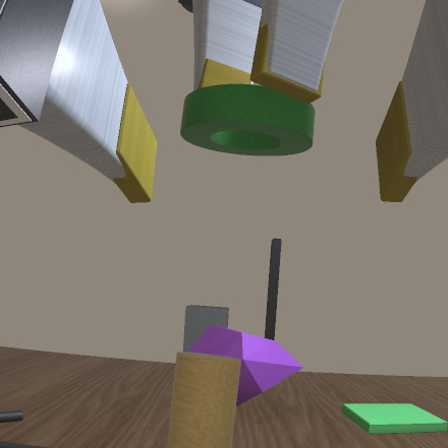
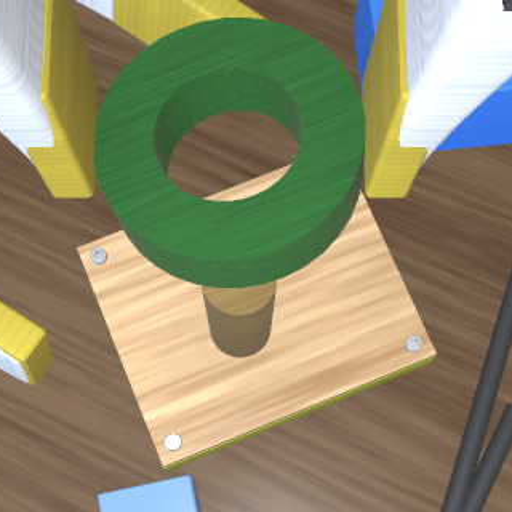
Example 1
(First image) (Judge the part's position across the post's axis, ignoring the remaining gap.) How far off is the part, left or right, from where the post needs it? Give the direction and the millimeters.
2 mm right

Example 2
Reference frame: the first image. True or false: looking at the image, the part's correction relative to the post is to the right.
False

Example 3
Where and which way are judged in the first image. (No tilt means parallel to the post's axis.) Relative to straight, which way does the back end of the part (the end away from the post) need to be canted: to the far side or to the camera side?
Far side

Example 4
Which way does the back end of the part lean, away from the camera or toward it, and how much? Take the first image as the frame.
Toward the camera, 8 degrees.

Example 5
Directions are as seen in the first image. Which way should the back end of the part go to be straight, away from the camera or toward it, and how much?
Away from the camera, 8 degrees.

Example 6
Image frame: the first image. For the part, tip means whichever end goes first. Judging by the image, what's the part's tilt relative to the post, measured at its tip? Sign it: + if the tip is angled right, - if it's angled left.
3°

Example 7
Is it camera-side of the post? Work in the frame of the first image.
No.

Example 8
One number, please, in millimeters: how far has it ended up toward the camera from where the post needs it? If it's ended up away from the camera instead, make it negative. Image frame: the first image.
-1 mm
